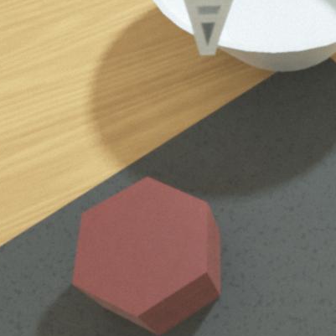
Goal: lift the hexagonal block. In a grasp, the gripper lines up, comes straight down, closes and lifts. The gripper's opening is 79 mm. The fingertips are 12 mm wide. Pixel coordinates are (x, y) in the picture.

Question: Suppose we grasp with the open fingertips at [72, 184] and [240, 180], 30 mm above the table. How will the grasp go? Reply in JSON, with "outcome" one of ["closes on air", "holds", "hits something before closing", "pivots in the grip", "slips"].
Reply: {"outcome": "slips"}
